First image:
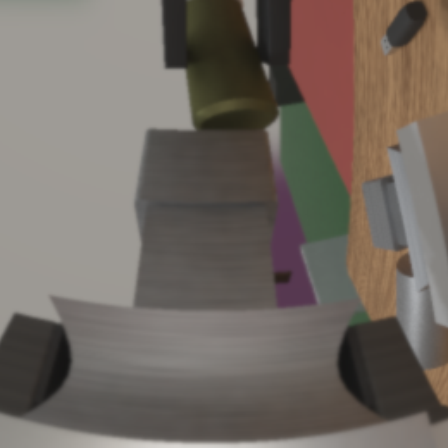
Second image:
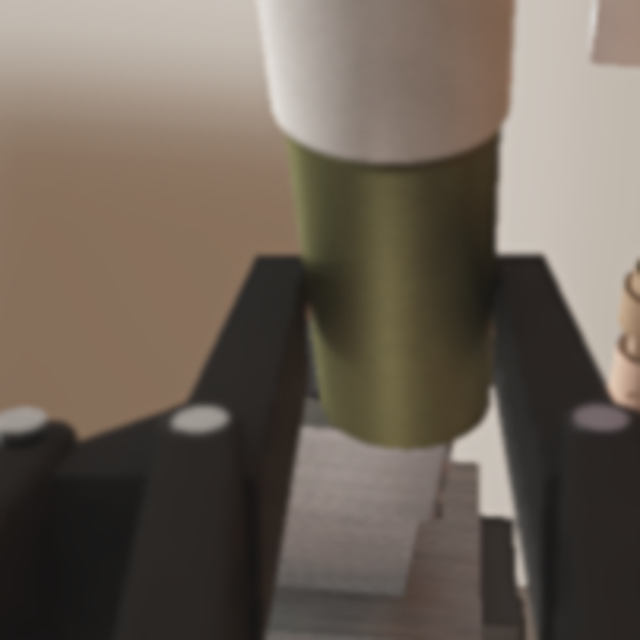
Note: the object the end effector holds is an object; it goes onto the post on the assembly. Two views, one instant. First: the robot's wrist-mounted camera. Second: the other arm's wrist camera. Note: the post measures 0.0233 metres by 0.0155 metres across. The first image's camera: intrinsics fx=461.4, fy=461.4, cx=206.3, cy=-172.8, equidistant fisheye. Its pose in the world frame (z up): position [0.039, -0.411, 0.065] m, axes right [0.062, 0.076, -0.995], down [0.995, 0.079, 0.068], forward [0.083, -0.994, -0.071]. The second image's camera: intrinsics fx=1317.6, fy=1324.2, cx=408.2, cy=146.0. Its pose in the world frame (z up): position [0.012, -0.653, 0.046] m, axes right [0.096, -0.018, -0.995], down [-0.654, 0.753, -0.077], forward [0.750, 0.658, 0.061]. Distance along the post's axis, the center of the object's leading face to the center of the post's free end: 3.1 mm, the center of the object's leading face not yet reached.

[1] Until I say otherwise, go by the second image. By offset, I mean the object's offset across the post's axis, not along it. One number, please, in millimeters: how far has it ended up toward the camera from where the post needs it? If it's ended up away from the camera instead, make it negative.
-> -10.6 mm
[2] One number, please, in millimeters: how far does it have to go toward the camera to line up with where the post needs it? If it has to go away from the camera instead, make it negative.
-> +10.6 mm
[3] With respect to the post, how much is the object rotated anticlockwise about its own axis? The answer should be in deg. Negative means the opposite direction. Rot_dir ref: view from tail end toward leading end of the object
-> 0
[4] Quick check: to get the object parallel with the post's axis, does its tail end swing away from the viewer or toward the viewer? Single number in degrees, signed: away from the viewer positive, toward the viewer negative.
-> 1
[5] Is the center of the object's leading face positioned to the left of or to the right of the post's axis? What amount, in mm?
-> left, 7.2 mm
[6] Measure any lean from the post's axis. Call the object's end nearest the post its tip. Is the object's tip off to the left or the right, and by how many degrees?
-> The right, 7°
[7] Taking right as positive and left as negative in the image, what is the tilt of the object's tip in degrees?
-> 7°
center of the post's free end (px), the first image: [237, 123]
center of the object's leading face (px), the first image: [206, 157]
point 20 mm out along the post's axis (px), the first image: [252, 181]
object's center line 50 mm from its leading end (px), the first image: [204, 325]
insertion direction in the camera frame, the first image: [-0.11, -0.18, 0.98]
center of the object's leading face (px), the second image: [352, 359]
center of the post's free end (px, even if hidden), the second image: [406, 407]
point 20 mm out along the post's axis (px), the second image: [409, 480]
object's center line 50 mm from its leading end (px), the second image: [332, 529]
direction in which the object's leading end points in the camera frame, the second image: [0.10, -0.70, -0.71]
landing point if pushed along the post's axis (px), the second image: [350, 347]
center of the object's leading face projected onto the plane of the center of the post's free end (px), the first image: [205, 149]
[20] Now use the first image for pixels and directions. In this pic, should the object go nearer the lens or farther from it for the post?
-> Nearer
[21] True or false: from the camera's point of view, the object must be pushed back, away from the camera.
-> False
